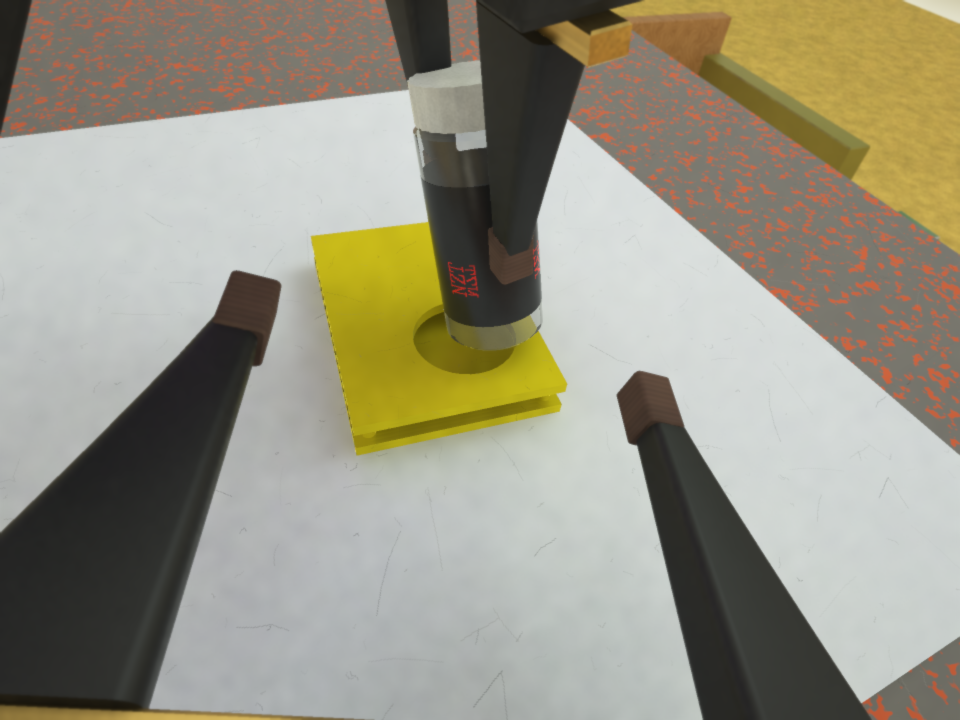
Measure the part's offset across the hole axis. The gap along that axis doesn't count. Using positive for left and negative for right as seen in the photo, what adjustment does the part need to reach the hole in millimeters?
+11.1 mm
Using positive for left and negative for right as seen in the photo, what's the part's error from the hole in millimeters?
-11.1 mm
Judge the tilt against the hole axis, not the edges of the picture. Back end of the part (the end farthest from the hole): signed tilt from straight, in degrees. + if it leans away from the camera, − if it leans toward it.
9.8°
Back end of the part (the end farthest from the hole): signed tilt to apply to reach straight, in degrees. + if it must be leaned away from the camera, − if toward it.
-9.8°
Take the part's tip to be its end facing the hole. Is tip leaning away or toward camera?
toward
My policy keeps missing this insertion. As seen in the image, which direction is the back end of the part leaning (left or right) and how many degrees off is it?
Left, 11.4 degrees
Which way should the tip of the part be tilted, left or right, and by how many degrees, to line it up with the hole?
Left, 11.4 degrees
